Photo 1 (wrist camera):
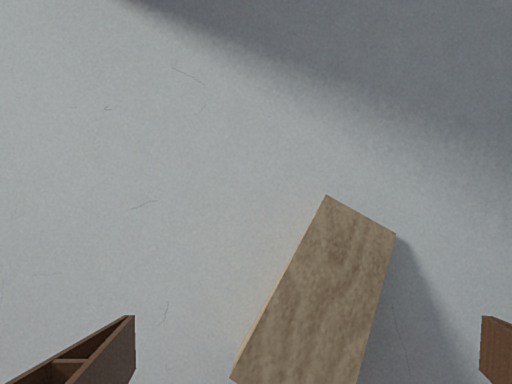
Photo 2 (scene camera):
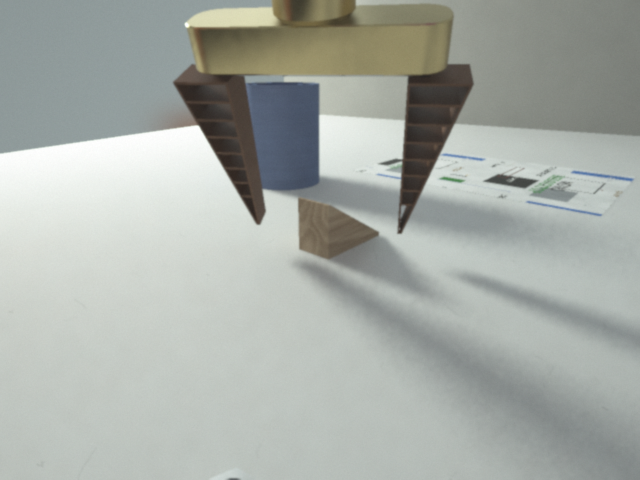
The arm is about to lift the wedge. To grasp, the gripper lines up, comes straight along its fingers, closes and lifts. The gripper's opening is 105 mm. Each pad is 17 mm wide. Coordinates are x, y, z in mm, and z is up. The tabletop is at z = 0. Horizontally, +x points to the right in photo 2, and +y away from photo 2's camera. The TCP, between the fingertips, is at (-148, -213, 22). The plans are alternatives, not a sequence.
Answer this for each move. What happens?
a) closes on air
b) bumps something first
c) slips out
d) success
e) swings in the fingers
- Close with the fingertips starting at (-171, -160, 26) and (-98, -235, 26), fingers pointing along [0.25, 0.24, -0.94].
d
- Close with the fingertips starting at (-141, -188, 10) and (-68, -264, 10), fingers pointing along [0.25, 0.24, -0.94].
b
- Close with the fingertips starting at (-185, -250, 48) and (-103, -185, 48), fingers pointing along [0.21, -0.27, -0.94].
a
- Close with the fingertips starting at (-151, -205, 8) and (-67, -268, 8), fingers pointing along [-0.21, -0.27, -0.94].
b
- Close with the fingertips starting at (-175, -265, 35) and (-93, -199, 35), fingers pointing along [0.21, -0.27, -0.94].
c
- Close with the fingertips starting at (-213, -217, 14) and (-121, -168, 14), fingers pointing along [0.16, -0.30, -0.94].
c
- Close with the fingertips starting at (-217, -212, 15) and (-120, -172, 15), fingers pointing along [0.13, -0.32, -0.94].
c
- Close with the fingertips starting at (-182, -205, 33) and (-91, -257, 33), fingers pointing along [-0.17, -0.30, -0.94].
d
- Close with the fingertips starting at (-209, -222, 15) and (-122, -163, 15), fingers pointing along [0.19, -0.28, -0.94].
c
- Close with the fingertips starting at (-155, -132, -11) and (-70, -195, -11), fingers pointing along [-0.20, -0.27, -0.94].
b
